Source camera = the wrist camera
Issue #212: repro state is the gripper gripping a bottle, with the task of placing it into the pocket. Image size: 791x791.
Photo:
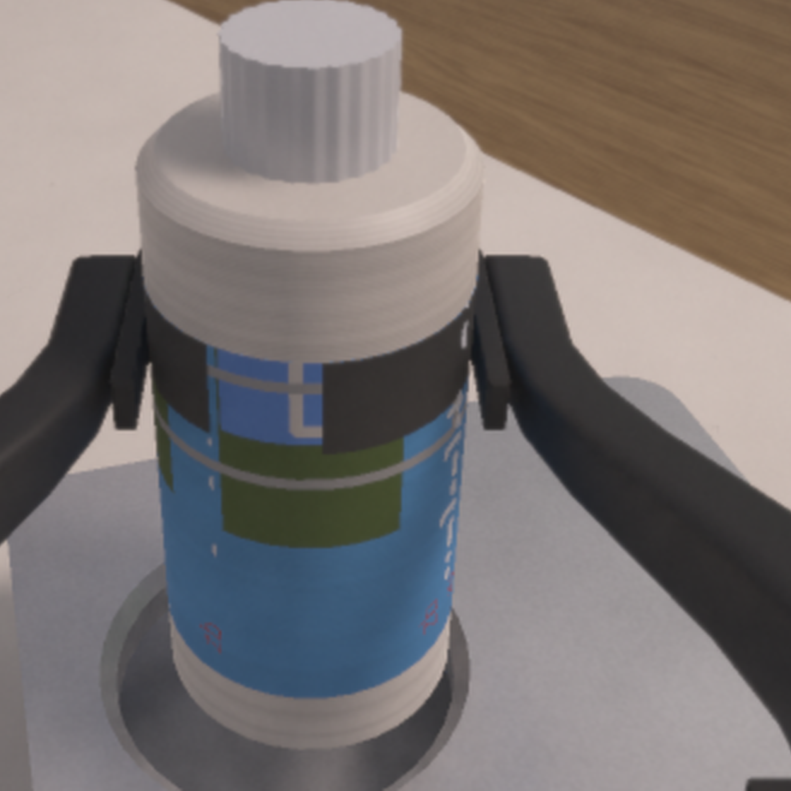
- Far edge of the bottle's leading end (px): [308, 553]
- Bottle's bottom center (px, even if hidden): [310, 641]
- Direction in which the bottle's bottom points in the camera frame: [0.00, 0.87, 0.50]

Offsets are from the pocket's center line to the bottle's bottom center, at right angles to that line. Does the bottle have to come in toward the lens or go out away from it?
in

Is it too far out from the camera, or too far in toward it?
Too far out from the camera, 0.7 mm.

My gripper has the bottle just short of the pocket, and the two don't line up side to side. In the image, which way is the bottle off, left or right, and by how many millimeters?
Right, 3.2 mm
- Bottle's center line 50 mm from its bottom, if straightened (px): [310, 325]
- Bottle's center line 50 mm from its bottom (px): [310, 325]
